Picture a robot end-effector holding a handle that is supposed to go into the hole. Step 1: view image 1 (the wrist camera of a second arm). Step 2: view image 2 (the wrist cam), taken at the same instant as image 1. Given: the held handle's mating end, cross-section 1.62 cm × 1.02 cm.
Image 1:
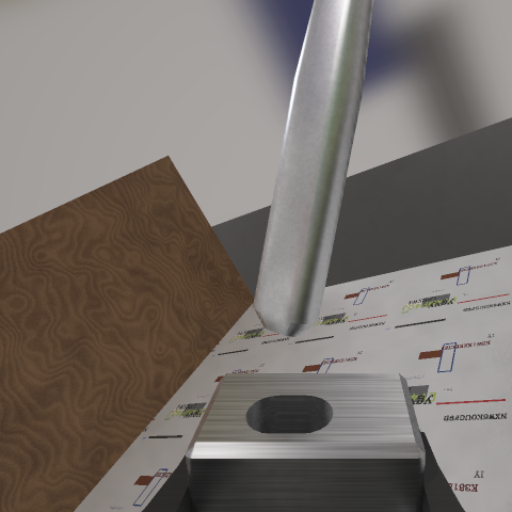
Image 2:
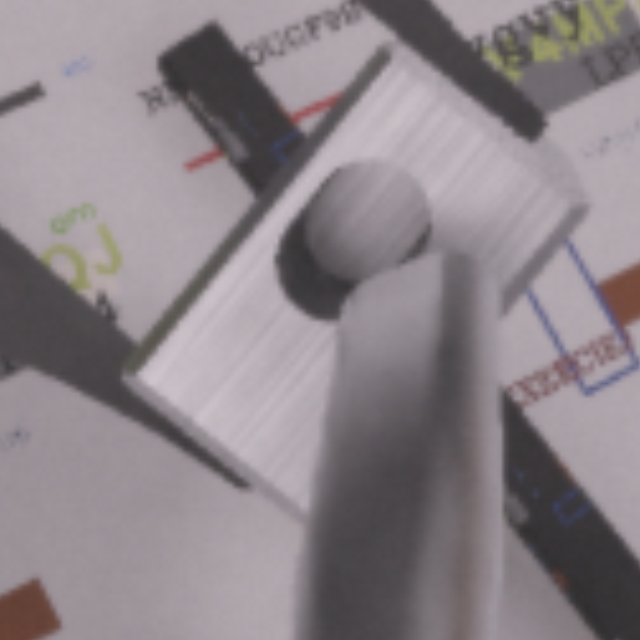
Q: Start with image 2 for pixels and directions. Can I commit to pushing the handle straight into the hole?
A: Not yet. Tilt the handle's tail end 14° up in the image, pivoting on its leading end. Roll it 28° counterclockwise, as seen from its tail end. Move the handle 8.0 mm left and 3.7 mm up in the image. Then guide it straight in.
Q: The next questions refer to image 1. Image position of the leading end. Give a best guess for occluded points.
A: (282,329)
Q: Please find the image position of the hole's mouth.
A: (289,413)
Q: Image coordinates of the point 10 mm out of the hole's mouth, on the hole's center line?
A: (288,372)
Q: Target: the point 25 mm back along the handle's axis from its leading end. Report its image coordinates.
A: (302,223)
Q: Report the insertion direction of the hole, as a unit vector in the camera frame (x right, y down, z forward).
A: [0.00, 0.97, 0.25]
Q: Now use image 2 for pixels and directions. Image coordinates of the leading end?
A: (421,294)
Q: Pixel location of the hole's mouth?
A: (353,241)
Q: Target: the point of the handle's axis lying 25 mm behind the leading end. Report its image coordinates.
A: (412,401)
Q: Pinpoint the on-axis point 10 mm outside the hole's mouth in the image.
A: (346,251)
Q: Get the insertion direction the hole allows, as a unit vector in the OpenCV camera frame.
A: [0.01, -0.02, 1.00]
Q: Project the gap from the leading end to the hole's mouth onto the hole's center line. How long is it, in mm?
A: 15.9 mm
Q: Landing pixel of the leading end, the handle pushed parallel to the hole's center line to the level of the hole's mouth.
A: (427,275)
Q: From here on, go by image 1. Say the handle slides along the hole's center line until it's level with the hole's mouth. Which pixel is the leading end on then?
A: (284,390)
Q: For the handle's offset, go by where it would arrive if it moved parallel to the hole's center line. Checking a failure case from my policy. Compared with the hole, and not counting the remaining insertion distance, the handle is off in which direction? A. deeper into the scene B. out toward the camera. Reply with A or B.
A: A
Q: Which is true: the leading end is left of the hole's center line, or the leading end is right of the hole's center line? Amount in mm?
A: 1.0 mm left
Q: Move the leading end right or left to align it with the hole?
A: Right
